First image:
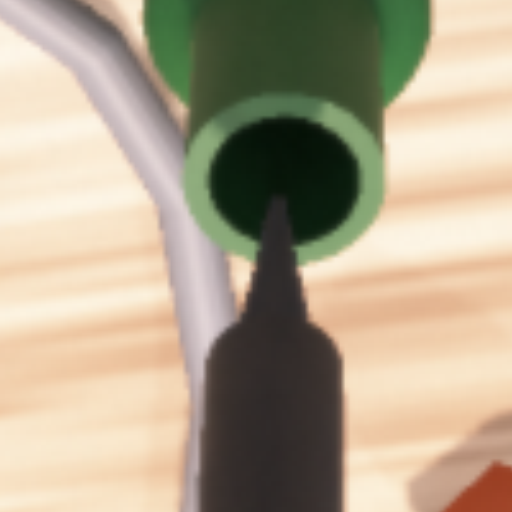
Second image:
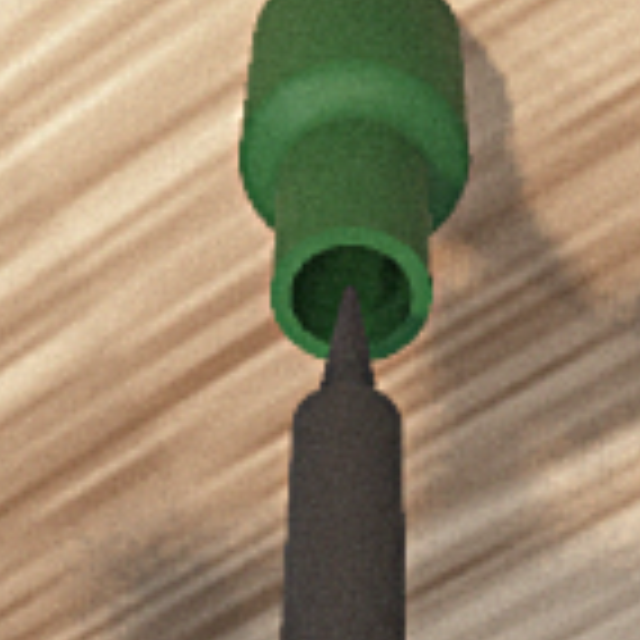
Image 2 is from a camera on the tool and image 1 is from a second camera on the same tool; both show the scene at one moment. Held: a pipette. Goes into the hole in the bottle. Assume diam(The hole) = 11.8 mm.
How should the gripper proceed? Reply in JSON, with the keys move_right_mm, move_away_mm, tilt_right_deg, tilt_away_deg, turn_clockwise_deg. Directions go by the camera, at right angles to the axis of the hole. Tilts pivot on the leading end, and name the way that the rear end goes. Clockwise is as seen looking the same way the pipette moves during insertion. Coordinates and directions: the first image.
{"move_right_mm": 0.5, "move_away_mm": -1.2, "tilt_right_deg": 0, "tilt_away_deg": 0, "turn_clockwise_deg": 0}
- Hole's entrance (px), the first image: (284, 182)
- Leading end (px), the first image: (277, 203)
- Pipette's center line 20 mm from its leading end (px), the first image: (274, 353)
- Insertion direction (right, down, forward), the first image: [0.00, -0.68, 0.74]
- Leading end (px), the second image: (350, 292)
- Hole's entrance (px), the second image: (351, 297)
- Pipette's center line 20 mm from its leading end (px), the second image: (347, 414)
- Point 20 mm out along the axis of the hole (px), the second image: (348, 418)
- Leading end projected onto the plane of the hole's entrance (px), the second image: (350, 285)
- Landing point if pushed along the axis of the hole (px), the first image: (277, 195)
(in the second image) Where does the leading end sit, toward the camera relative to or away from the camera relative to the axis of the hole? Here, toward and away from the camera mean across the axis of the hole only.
Toward
